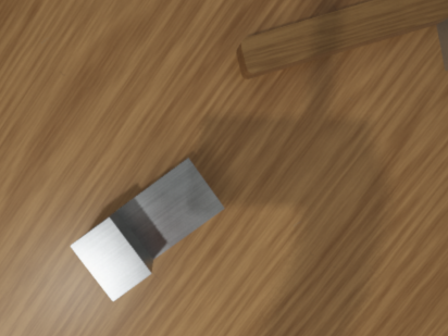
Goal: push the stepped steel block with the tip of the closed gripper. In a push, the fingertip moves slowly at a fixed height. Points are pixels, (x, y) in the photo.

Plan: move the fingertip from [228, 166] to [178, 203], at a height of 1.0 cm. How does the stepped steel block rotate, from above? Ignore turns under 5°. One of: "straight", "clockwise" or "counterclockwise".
straight
